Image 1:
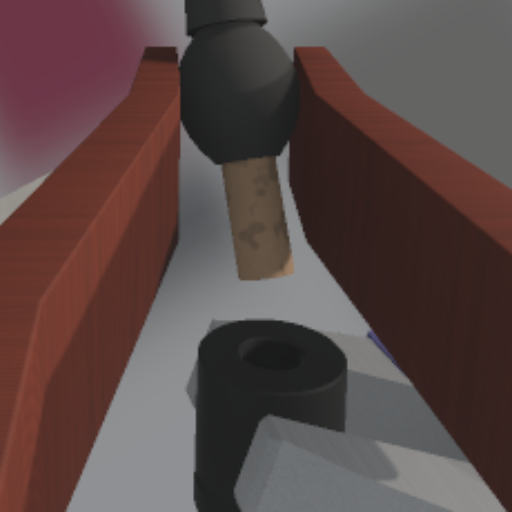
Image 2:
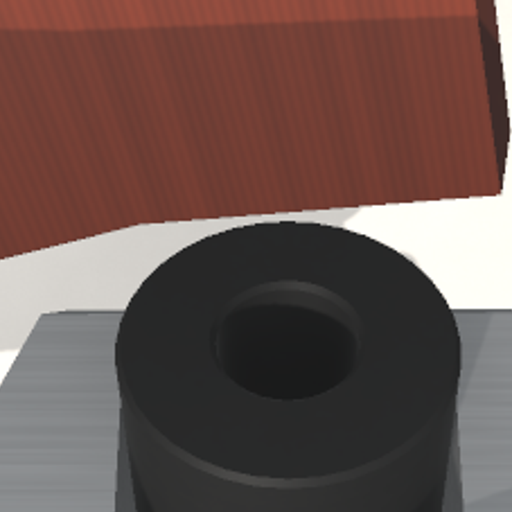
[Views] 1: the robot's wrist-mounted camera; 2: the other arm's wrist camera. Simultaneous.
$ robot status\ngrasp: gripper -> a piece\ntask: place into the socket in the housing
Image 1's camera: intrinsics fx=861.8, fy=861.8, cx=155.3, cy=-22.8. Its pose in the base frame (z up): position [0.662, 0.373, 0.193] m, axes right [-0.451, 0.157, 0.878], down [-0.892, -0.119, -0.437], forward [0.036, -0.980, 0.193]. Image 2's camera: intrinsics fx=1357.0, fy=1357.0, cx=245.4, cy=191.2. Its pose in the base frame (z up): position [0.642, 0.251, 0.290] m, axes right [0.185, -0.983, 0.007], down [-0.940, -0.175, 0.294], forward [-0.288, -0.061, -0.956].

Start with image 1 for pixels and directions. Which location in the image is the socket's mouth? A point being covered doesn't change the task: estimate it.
[272, 352]
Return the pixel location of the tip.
[266, 276]
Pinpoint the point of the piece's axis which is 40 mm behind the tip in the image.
[223, 9]
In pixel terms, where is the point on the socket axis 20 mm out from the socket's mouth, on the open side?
[276, 223]
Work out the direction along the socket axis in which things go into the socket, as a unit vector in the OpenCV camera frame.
[-0.02, 1.00, 0.07]
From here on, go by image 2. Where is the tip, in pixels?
[222, 154]
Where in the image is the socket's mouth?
[287, 338]
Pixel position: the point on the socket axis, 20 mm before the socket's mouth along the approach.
[286, 100]
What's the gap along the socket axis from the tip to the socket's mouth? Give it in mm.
13.6 mm
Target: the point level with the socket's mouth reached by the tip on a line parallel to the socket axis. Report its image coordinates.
[230, 307]
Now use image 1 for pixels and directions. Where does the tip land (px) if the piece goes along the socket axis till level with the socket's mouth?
[263, 367]
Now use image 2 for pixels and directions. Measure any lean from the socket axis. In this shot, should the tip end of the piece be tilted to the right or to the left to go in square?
It should be tilted to the right.
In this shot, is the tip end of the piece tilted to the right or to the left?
It's tilted to the left.
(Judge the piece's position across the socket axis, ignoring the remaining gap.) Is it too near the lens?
No
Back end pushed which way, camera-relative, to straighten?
Toward the camera.
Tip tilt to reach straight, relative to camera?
5° away from the camera.
